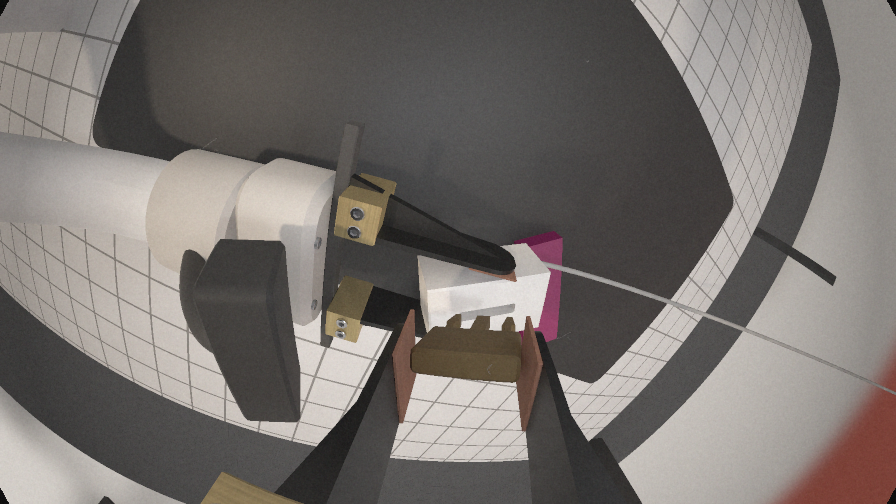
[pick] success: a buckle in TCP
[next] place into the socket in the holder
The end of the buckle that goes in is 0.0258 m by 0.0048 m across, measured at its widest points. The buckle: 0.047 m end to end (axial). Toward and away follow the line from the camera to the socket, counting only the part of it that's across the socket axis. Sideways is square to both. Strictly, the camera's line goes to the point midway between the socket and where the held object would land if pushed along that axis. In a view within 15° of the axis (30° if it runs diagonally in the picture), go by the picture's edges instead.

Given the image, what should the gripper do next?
Tilt the buckle's rear end 12° right and 36° farther from the camera, pivoting on its tip. Move the buckle 3.1 mm right and 9.1 mm farther from the camera. Then guide it straight in.
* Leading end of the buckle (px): x=483, y=321
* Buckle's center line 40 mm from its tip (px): x=467, y=358
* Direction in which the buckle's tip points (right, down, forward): [0.22, -0.05, 0.97]
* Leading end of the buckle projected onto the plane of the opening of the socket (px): x=475, y=302
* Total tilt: 38°
